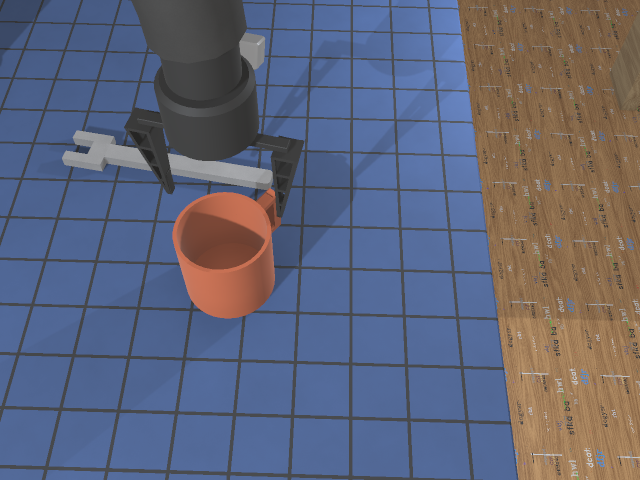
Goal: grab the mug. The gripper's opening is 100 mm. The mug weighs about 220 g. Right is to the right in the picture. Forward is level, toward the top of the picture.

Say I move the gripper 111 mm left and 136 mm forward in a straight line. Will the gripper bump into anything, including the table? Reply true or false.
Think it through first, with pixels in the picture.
Path of the gripper's tip: (225, 202) to (126, 94)
Height above the table: 74 mm to 74 mm
Nothing is in the way.
Answer: false
